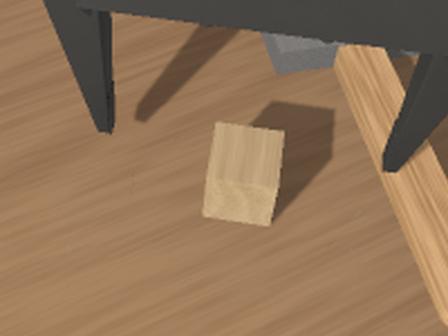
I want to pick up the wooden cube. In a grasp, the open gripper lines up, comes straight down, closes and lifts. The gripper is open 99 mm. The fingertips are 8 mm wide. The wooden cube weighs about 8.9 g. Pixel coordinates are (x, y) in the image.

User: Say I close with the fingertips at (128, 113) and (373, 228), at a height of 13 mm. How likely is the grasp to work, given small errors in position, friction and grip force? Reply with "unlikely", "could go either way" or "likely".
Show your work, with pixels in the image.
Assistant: Way in: clear.
The fingers overlap it by 12 mm from their tips.
Width at the pads: 28 mm
Once gripped, the pads press on it about 15° from head-on.
Weight: about 8.9 g
Center of mass: (242, 174), 3 mm horizontally from the middle of where it's gripped
The pads can hold that.
Answer: likely
